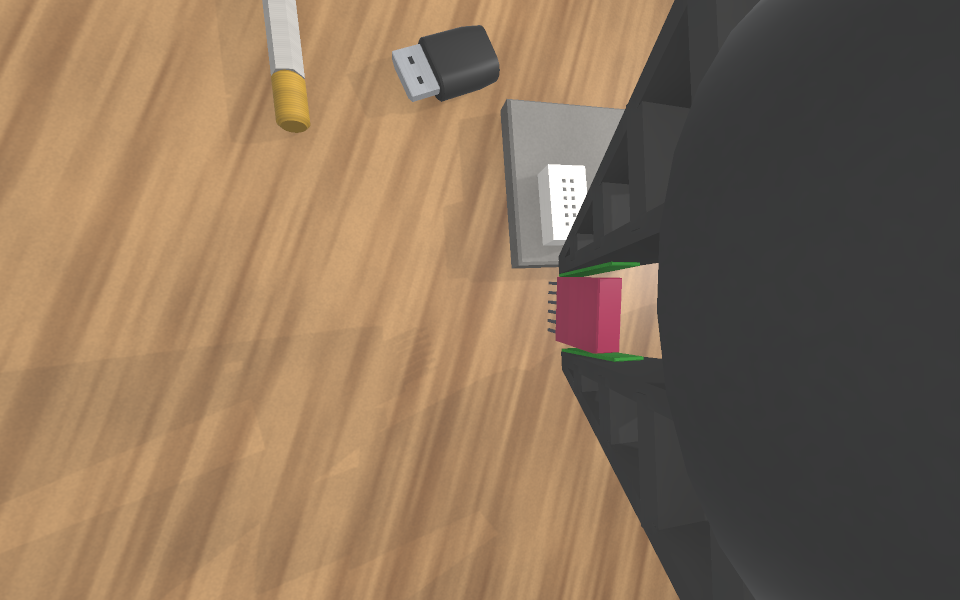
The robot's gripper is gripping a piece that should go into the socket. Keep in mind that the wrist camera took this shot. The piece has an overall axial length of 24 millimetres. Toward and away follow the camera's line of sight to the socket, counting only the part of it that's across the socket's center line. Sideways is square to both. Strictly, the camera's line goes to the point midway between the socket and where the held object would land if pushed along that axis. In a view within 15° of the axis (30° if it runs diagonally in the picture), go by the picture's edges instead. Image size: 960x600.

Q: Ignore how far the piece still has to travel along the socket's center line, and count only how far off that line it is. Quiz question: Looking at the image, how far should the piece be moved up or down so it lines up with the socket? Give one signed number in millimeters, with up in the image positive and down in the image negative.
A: +25.4 mm
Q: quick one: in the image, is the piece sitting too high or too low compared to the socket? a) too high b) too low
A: b
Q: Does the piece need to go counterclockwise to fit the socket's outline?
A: Yes
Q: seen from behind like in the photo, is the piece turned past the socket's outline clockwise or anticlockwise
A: clockwise
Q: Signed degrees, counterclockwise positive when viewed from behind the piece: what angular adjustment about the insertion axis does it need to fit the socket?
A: +2
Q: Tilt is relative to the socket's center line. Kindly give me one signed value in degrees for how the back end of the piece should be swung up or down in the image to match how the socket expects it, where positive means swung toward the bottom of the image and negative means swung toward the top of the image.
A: -9°
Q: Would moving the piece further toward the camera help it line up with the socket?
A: No
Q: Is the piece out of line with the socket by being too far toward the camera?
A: Yes
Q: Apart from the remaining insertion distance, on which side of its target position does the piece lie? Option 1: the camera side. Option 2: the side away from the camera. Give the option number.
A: 1
